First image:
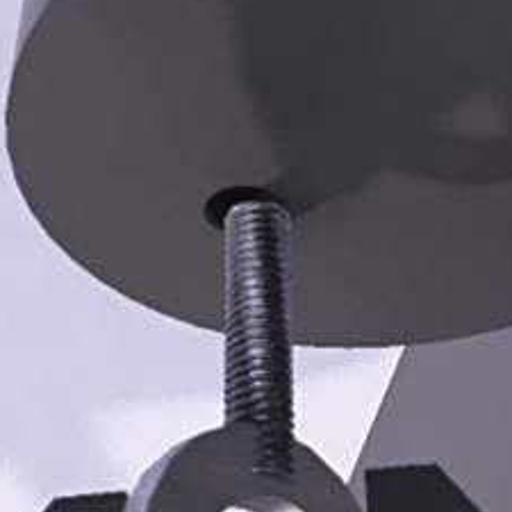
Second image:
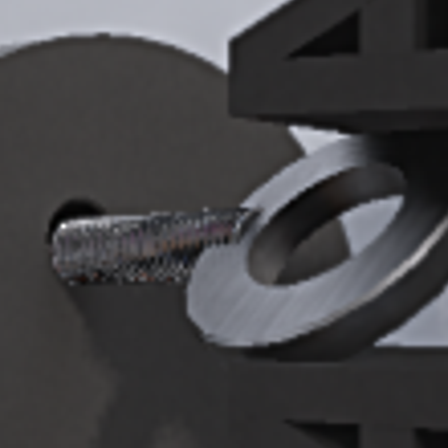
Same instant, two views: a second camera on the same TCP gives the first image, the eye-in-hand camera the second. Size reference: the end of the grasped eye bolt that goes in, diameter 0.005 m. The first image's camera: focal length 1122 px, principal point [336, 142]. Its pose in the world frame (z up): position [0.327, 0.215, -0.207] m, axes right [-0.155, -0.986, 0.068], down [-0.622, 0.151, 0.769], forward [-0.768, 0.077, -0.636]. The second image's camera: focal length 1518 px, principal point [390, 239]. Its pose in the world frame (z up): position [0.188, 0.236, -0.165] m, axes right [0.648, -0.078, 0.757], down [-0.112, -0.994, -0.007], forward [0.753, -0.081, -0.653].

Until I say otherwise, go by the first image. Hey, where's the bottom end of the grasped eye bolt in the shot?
[258, 216]

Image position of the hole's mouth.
[244, 210]

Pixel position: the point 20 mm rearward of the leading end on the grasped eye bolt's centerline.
[259, 471]

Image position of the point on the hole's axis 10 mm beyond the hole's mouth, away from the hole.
[246, 324]

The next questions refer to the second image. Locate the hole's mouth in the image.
[81, 238]

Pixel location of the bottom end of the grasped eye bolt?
[76, 251]

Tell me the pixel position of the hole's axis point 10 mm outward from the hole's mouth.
[168, 237]

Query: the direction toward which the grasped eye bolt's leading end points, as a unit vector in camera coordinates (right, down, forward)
[-0.73, 0.03, 0.69]

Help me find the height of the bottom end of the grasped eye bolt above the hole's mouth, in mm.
0.3 mm

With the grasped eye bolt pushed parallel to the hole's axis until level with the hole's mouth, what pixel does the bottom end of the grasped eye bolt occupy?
[74, 251]

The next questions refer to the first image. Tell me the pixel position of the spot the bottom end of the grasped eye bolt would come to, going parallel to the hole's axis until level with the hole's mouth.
[258, 214]

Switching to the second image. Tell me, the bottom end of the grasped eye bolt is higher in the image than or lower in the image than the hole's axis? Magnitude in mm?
Lower, 1.0 mm

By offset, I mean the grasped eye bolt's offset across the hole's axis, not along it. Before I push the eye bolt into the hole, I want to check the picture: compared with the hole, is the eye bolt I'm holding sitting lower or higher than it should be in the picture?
lower

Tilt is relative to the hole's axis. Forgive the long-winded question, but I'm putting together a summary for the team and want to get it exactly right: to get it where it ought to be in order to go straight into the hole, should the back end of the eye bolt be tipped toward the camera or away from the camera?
Away

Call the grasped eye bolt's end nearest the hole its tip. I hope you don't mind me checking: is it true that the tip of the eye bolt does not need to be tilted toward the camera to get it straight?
No

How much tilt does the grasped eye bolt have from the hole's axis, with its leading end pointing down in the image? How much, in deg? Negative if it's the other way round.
1.4

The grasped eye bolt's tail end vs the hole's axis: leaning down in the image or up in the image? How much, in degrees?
Up, 1.4 deg
